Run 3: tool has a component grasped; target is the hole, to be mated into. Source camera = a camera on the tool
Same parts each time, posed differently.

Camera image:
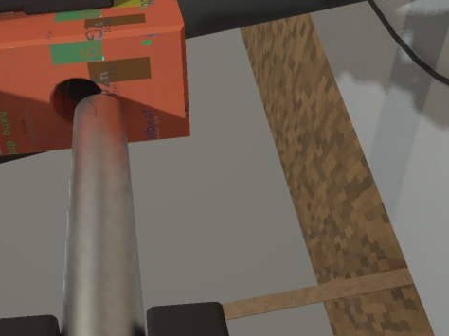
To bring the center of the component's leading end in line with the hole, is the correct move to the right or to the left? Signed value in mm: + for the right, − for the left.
-5
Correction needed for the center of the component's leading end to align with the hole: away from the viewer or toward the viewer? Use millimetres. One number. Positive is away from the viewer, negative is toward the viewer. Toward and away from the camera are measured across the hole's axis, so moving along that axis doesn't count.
-2
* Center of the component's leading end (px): [99, 115]
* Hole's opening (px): [78, 102]
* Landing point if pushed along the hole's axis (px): [99, 111]
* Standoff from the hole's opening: 2 mm

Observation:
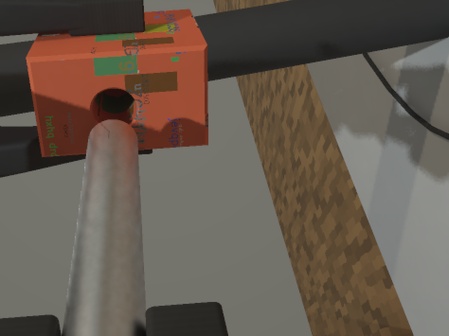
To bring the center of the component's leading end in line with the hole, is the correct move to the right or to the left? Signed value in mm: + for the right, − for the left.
0
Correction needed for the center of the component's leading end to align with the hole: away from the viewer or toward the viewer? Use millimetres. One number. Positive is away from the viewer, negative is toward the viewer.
0
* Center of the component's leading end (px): [113, 141]
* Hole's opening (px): [114, 109]
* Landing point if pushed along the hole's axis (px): [114, 109]
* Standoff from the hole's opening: 17 mm

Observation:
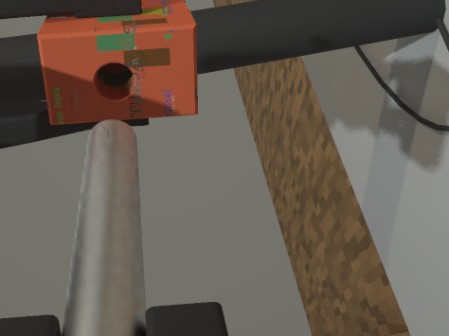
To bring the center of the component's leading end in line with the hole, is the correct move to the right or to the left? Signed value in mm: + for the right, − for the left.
0
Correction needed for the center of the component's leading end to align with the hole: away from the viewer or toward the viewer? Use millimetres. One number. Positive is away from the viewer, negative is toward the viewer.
0
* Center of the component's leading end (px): [112, 141]
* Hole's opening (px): [114, 82]
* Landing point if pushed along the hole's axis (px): [114, 82]
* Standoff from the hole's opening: 37 mm

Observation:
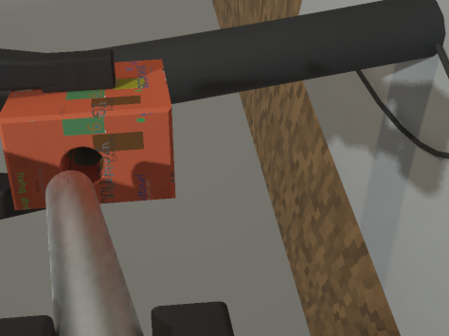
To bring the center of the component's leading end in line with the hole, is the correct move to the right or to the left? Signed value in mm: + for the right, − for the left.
2
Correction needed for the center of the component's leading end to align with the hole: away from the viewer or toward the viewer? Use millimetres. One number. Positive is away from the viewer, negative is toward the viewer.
4
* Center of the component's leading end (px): [70, 193]
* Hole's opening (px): [83, 166]
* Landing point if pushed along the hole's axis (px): [76, 153]
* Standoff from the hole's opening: 19 mm

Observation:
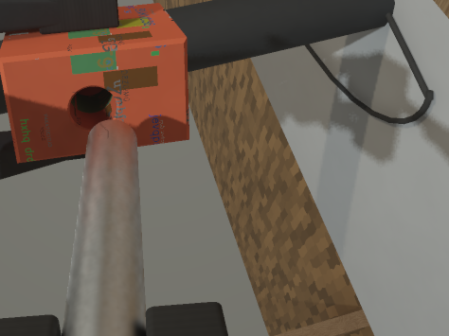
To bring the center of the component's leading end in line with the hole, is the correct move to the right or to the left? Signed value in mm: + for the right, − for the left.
-3
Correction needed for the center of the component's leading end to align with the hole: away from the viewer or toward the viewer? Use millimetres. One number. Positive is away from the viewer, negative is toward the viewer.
-3
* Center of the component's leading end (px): [112, 141]
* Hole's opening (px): [93, 108]
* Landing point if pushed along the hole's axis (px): [107, 116]
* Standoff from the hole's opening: 13 mm

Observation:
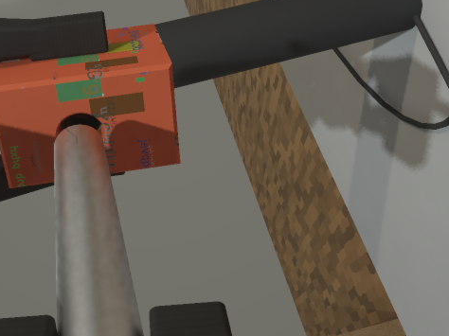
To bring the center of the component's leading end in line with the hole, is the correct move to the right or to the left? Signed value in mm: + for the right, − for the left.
0
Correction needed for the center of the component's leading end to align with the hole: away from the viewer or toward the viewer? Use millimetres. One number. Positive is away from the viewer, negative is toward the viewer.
3
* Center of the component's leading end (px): [79, 146]
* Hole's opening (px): [81, 135]
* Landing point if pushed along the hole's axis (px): [79, 124]
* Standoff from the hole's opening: 12 mm

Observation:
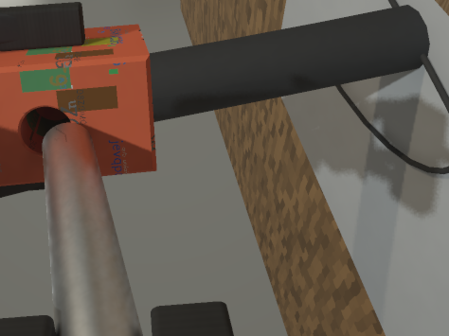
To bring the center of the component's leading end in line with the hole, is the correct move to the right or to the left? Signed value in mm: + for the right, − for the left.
-5
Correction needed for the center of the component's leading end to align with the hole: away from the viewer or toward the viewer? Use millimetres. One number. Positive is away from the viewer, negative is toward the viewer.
-2
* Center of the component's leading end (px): [67, 145]
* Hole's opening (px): [46, 131]
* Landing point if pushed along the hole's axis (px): [67, 142]
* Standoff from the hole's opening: 1 mm

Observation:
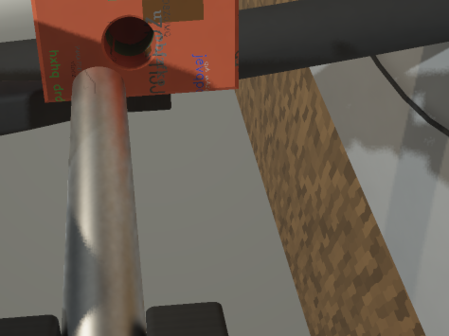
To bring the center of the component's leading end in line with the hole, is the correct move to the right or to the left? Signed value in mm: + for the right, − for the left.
6
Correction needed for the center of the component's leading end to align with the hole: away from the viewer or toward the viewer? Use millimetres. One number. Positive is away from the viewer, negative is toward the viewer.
-9
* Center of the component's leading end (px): [98, 87]
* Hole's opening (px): [130, 43]
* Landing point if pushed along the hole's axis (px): [100, 77]
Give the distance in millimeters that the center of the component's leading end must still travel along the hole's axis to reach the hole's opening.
Unclear when looking along the axis: roughly 5 to 18 mm. A side view would settle it.
